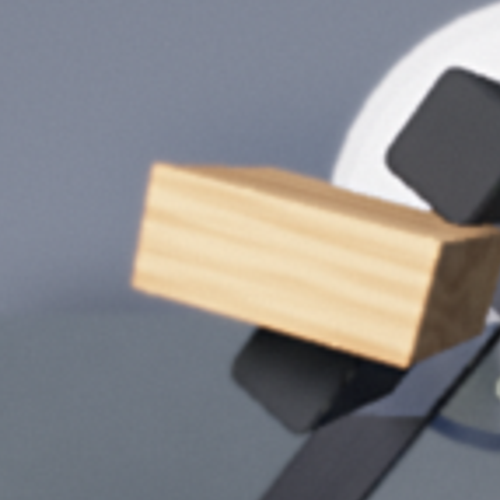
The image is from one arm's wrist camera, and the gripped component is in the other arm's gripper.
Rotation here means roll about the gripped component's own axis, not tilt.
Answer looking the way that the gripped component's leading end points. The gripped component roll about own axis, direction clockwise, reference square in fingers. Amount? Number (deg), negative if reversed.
+24
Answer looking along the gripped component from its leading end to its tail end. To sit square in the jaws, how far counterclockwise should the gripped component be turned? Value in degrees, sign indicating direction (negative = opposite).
-24
